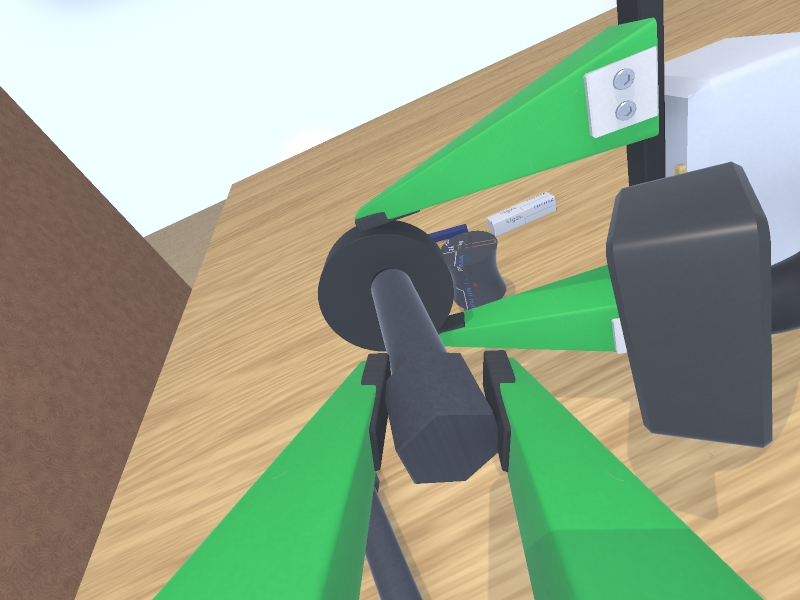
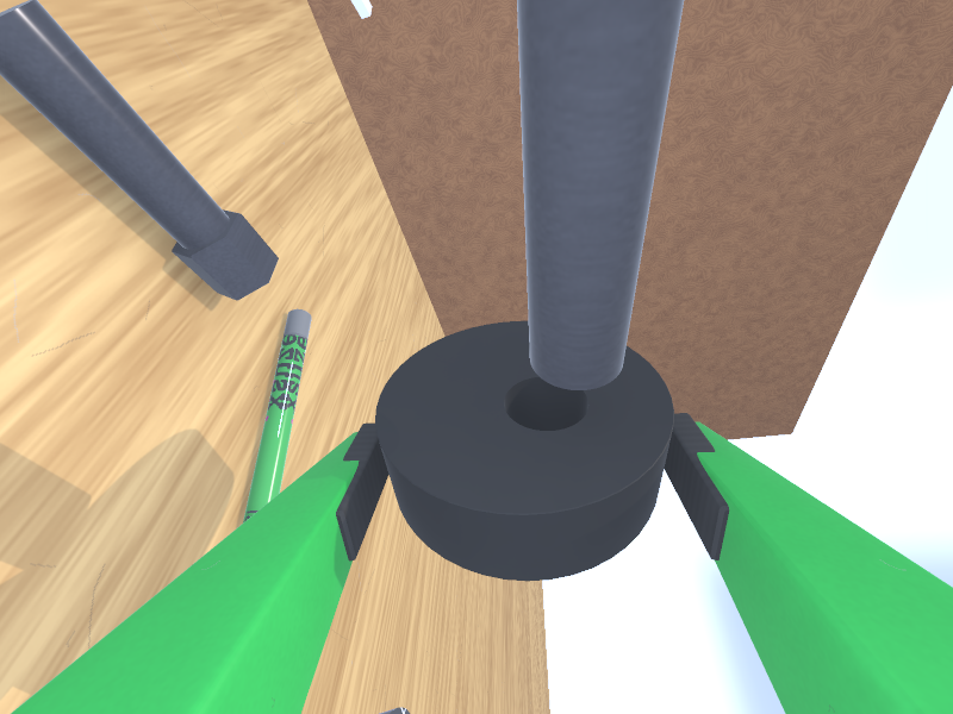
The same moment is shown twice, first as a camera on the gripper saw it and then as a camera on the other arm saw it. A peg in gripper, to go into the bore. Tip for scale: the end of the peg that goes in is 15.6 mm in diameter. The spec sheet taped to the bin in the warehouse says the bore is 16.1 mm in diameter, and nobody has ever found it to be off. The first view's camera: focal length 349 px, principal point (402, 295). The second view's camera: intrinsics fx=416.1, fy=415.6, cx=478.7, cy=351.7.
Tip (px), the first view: (391, 287)
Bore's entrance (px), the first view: (390, 285)
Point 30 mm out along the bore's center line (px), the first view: (392, 328)
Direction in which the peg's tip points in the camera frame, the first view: [-0.19, -0.46, 0.87]
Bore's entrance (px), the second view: (545, 401)
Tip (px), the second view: (575, 357)
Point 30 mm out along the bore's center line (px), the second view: (545, 250)
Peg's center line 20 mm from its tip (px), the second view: (582, 251)
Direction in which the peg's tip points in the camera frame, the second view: [0.11, 0.74, 0.66]
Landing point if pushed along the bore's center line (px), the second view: (573, 408)
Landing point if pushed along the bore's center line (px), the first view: (391, 274)
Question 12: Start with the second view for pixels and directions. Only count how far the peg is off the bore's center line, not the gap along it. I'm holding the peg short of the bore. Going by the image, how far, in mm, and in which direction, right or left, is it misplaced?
5.2 mm, right
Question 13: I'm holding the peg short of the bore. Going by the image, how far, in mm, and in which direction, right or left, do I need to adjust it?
5.2 mm, left
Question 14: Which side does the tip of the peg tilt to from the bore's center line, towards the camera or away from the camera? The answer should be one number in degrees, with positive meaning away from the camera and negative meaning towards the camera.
9
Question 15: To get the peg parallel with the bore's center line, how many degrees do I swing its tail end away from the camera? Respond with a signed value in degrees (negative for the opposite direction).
9
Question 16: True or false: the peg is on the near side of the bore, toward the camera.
True
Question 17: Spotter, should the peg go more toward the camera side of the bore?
No
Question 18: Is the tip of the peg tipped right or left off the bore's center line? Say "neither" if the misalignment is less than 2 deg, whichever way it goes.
neither
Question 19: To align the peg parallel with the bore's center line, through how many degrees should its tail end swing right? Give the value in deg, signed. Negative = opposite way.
0
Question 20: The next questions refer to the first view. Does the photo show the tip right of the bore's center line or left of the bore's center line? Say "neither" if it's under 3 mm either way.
neither
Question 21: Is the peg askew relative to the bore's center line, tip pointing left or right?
Left
